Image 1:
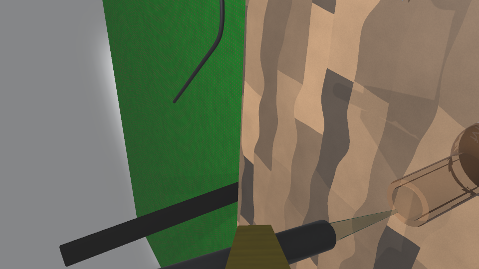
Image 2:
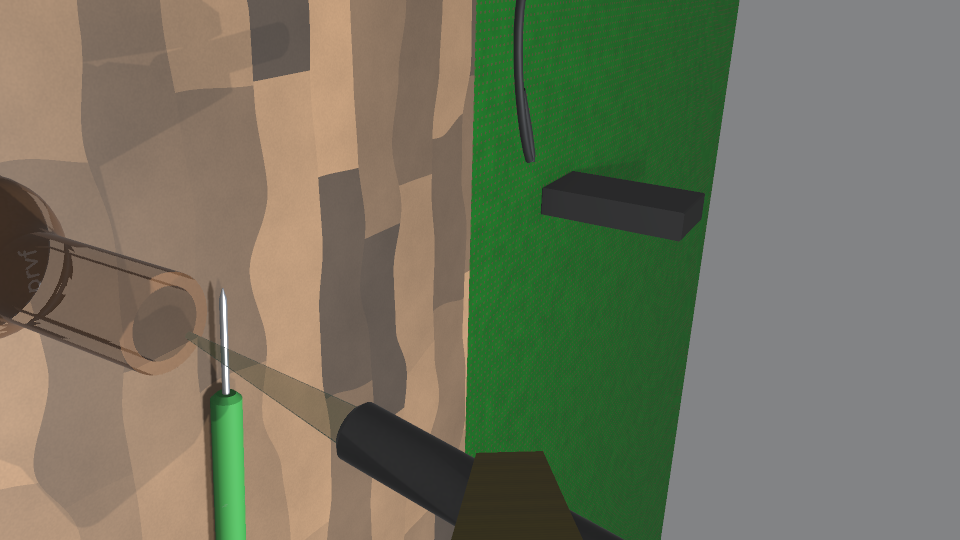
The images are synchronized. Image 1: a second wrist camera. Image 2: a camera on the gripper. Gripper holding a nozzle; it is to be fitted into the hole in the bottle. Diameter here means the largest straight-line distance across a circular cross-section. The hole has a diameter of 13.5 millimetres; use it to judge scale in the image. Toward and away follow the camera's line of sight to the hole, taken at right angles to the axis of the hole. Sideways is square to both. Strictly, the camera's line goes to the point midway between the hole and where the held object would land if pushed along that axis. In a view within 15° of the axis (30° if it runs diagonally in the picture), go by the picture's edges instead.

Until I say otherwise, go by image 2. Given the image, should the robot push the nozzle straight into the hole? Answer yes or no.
No. Swing the nozzle's back end 8 degrees up in the image and 6 degrees towards the camera, pivoting on its tip. Then guide it straight in.
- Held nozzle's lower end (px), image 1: (396, 210)
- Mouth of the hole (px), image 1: (406, 203)
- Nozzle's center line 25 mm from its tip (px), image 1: (348, 226)
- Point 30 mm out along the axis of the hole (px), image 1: (346, 232)
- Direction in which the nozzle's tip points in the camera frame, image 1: [0.84, -0.11, 0.53]
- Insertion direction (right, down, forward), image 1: [0.86, -0.26, 0.43]
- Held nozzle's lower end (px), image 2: (188, 335)
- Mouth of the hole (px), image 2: (165, 323)
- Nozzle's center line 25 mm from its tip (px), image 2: (302, 399)
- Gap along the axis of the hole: 7 mm
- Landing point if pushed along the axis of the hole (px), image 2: (161, 325)
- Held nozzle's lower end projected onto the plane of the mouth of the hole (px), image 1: (408, 204)
